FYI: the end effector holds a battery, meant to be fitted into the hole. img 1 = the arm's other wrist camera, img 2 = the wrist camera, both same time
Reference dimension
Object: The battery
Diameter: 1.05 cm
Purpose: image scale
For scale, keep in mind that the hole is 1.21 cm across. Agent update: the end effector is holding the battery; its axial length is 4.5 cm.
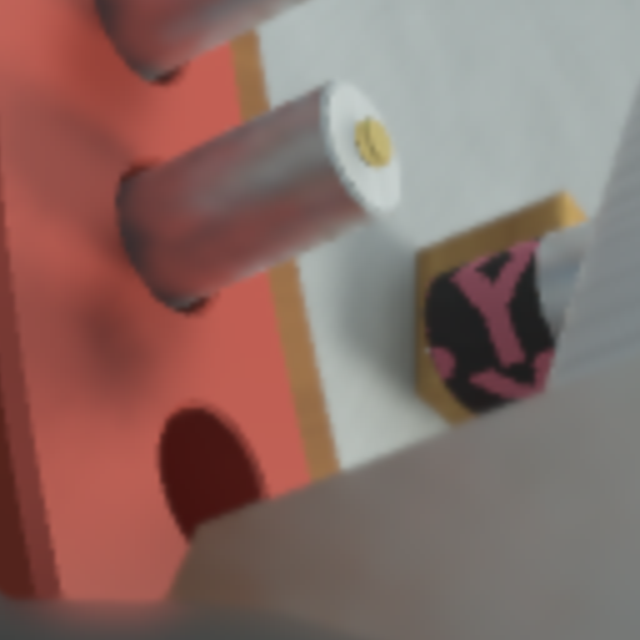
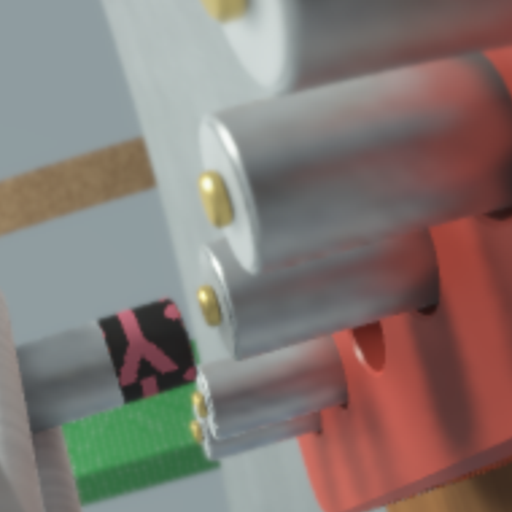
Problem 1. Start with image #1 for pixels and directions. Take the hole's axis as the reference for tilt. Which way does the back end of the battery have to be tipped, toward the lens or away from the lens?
Away from the lens
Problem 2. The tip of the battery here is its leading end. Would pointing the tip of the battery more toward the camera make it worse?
No
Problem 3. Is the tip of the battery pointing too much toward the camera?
No
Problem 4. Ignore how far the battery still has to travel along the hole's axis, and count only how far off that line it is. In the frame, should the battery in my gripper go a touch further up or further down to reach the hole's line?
down
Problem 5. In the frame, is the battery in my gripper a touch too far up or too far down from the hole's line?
up
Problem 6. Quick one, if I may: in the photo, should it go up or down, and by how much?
Down, 3.2 mm
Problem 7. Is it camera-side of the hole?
No.
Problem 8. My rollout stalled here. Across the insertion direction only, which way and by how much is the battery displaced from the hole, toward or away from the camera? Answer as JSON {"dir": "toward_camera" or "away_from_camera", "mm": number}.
{"dir": "away_from_camera", "mm": 6.2}
